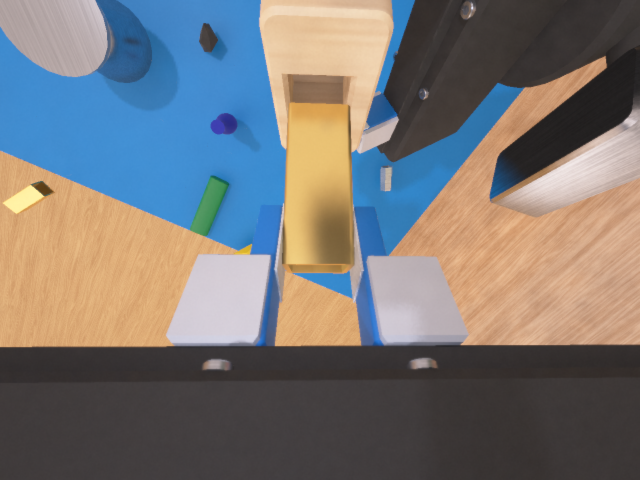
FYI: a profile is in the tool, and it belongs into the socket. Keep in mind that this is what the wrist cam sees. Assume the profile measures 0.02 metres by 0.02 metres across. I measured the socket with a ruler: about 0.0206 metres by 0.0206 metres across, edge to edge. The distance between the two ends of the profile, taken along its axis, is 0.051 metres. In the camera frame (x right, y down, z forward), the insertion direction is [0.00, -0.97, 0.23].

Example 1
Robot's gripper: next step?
It's lined up and straight, so slide it straight in.

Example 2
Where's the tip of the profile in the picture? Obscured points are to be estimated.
[318, 125]

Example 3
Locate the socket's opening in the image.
[318, 104]

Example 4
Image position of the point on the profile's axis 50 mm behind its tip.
[317, 266]

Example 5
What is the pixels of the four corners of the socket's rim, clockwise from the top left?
[287, 78], [351, 80], [343, 124], [292, 123]

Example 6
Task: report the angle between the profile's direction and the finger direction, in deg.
29 degrees

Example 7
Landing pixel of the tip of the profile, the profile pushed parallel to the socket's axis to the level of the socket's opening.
[318, 104]

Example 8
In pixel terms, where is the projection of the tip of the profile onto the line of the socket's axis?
[318, 125]

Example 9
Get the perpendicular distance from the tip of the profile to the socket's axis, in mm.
0 mm
